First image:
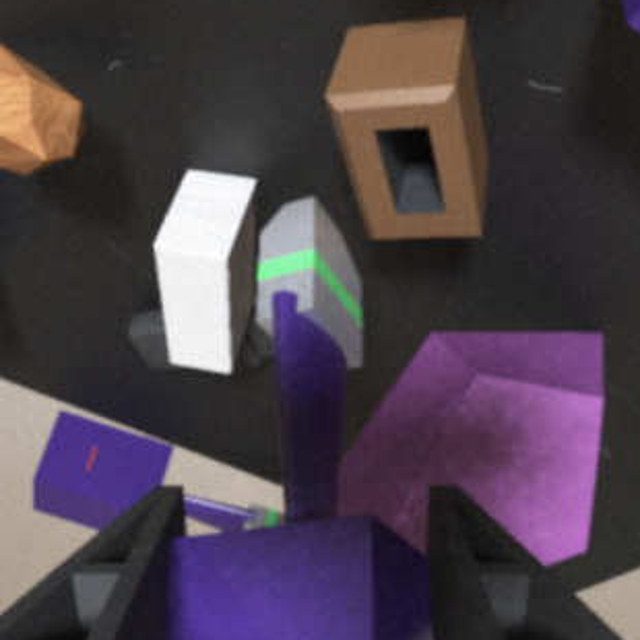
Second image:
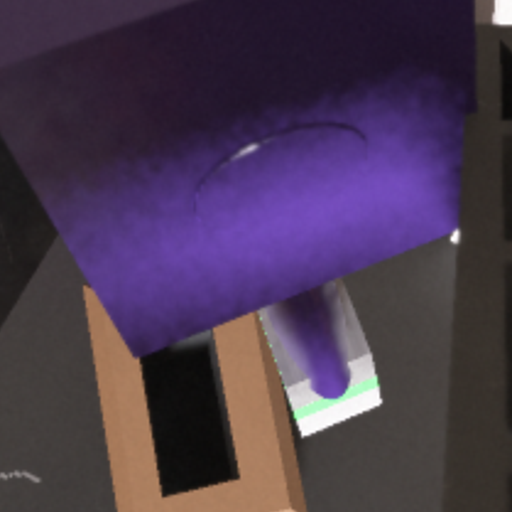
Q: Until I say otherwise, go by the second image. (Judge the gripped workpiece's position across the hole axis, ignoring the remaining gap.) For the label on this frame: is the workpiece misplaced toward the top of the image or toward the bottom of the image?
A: Top
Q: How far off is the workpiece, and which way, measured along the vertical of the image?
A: 3.3 mm toward the top
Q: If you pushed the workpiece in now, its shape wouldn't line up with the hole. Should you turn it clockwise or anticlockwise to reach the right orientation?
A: Turn it clockwise.
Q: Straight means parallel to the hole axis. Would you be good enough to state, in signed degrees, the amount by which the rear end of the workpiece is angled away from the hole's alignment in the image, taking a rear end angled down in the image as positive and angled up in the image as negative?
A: -9°
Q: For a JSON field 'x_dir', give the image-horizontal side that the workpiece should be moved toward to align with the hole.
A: left
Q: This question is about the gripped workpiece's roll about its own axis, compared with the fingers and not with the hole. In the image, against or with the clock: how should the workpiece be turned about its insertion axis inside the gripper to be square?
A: with the clock
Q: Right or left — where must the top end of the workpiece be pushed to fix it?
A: It must be pushed to the right.
